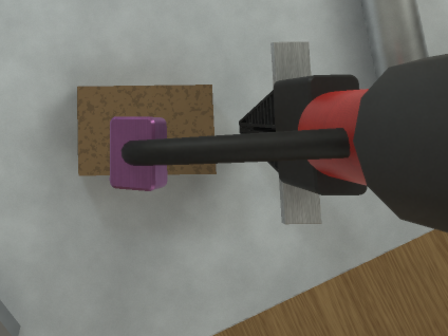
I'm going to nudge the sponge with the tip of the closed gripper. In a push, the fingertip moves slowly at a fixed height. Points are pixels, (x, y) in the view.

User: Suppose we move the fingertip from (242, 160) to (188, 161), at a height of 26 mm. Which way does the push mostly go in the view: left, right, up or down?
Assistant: left

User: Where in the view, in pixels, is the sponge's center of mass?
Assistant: (143, 129)

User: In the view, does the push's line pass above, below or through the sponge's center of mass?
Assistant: Below it

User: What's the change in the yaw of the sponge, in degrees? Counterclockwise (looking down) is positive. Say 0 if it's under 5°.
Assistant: -9
